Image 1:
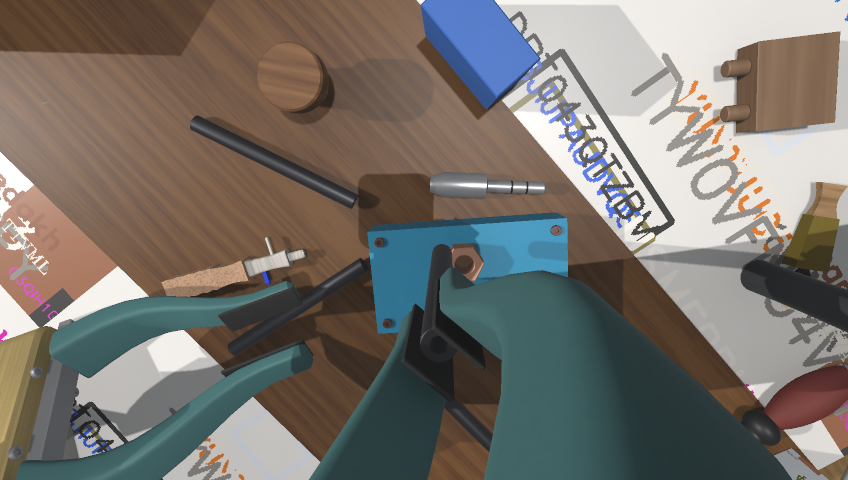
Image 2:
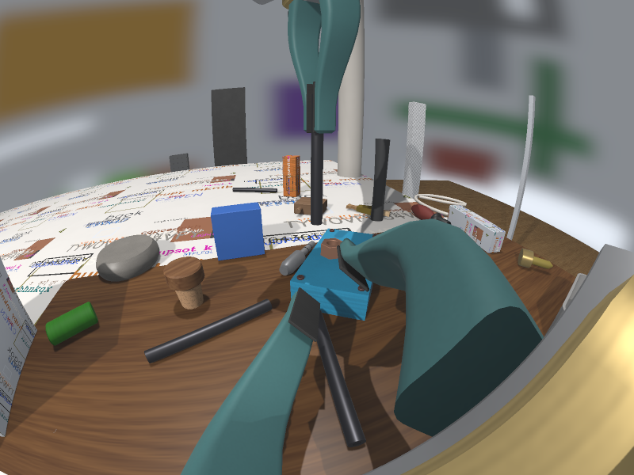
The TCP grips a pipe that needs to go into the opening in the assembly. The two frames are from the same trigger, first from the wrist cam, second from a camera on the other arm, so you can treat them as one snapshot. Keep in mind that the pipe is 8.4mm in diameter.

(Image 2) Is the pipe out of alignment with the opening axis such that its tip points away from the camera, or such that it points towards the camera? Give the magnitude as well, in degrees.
0°

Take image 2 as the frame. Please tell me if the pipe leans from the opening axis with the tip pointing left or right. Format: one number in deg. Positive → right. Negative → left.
0

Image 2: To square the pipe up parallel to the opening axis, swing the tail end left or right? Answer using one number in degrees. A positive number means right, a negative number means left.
0

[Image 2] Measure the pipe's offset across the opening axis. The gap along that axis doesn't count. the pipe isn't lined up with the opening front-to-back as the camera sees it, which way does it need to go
back, away from the camera

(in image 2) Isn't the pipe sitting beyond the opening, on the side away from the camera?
No

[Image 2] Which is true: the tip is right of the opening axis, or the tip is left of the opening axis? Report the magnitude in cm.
left, 1.24 cm

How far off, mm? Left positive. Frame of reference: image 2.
12.4 mm
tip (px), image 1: (441, 253)
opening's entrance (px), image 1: (464, 264)
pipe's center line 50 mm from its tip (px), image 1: (440, 289)
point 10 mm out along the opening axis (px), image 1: (465, 270)
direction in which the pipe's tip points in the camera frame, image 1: [0.05, -0.19, 0.98]
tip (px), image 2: (316, 223)
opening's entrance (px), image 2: (332, 242)
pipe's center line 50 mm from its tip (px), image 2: (317, 154)
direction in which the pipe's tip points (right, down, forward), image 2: [-0.01, 0.91, 0.42]
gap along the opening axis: 1.86 cm
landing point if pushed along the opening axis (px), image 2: (316, 245)
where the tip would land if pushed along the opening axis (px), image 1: (442, 244)
